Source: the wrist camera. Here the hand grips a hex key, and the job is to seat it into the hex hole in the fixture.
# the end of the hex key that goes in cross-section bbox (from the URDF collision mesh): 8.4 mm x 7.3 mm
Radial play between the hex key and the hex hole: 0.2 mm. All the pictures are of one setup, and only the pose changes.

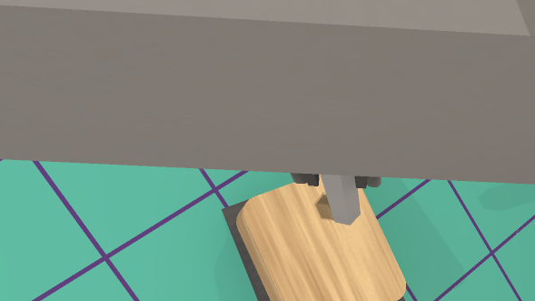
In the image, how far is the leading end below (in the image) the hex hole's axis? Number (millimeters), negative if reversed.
10.0

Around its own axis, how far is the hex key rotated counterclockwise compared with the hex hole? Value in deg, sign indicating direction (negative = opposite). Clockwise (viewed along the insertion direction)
-9

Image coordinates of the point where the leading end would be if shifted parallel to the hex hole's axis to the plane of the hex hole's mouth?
(315,236)

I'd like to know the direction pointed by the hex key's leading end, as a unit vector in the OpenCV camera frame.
[-0.06, 0.21, 0.98]

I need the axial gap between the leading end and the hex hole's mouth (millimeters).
28.3 mm

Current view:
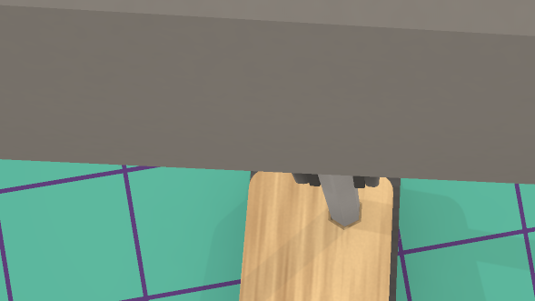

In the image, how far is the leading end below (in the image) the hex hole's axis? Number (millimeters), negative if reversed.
0.1

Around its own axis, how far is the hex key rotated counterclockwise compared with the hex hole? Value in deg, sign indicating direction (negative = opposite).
0

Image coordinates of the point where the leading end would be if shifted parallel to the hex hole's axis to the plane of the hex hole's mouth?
(345,211)

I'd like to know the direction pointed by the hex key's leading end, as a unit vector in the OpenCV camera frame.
[-0.06, 0.21, 0.98]

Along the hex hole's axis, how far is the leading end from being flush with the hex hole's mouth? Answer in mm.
Can't tell exactly when looking along the axis: about 0 to 10 mm. A side view would help.

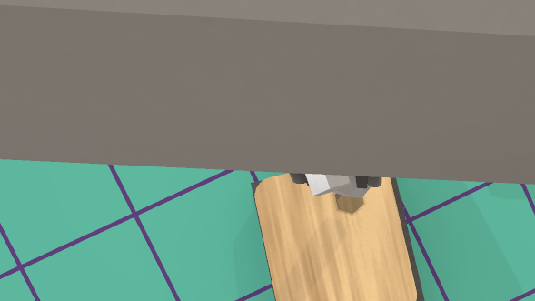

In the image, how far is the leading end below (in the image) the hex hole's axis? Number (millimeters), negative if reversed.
-2.2

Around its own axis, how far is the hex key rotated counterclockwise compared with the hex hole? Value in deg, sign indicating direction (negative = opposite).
6

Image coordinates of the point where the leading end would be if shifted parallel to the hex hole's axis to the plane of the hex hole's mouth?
(358,191)

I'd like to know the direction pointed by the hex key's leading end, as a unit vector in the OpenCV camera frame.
[0.01, 0.00, 1.00]

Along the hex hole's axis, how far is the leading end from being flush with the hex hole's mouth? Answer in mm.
Can't tell exactly when looking along the axis: about 0 to 21 mm. A side view would help.

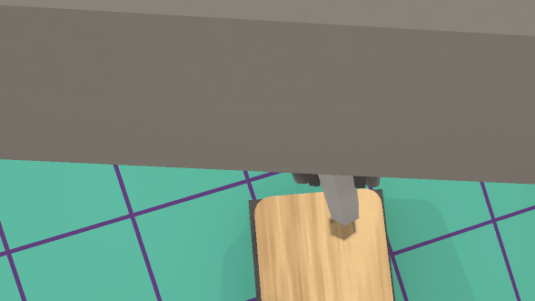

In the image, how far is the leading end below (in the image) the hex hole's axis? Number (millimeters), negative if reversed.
1.5

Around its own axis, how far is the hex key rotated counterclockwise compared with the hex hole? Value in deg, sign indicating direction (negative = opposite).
-5

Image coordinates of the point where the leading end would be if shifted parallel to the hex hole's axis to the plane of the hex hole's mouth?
(340,230)

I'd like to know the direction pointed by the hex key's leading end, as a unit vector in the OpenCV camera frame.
[-0.06, 0.21, 0.98]

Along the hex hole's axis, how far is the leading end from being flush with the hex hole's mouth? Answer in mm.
Can't tell exactly when looking along the axis: about 15 to 37 mm. A side view would help.

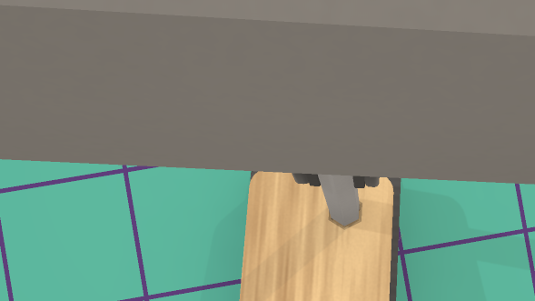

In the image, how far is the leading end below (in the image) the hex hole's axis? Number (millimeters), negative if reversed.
0.0

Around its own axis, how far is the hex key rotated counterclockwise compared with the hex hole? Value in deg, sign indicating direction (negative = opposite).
0

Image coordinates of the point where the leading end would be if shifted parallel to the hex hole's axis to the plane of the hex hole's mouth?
(345,211)

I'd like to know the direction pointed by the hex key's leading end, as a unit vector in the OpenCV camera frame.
[-0.06, 0.21, 0.98]

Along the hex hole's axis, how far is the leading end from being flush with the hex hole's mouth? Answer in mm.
Can't tell exactly when looking along the axis: about 0 to 10 mm. A side view would help.

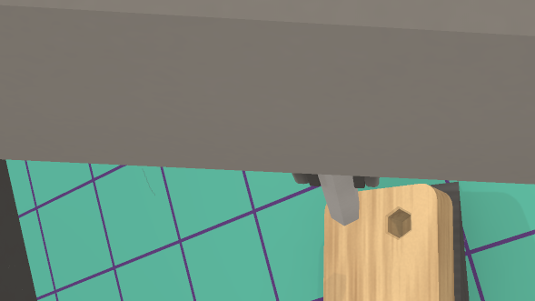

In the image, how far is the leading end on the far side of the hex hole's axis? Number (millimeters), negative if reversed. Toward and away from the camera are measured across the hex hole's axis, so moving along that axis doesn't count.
4.0

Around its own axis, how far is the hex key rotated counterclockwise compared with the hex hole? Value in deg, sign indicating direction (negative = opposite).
-2

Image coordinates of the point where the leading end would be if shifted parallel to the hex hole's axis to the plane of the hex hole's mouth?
(386,223)

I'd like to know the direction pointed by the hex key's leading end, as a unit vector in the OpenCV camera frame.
[-0.06, 0.21, 0.98]

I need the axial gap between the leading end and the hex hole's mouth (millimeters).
22.6 mm

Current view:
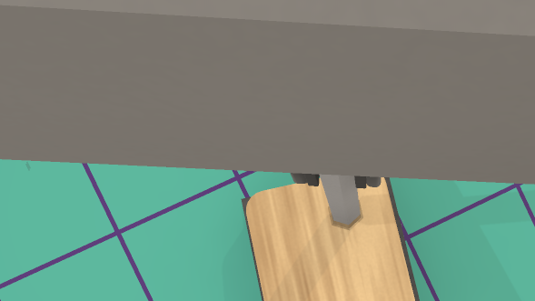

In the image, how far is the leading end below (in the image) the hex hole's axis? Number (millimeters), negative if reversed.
0.0

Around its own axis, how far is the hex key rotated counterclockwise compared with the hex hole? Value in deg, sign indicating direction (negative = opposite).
0

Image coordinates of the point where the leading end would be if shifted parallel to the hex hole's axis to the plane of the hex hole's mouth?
(345,212)

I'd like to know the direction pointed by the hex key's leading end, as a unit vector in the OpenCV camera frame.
[-0.06, 0.20, 0.98]

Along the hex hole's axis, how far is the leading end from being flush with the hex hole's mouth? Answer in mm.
Can't tell exactly when looking along the axis: about 0 to 12 mm. A side view would help.

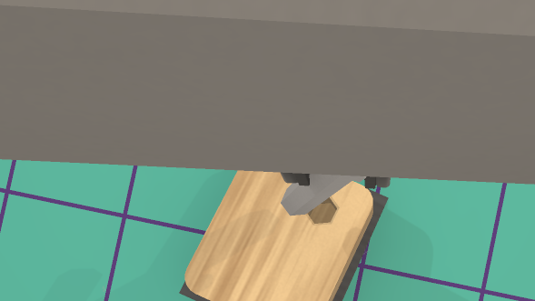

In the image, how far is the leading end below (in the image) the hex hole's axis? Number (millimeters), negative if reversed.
0.1

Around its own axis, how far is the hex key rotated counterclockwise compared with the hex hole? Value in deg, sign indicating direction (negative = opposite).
3

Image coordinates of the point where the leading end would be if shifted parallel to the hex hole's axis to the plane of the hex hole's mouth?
(300,209)

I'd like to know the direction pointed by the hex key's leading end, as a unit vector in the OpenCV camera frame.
[-0.35, 0.14, 0.93]

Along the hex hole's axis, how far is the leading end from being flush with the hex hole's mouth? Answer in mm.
Can't tell exactly when looking along the axis: about 0 to 20 mm. A side view would help.
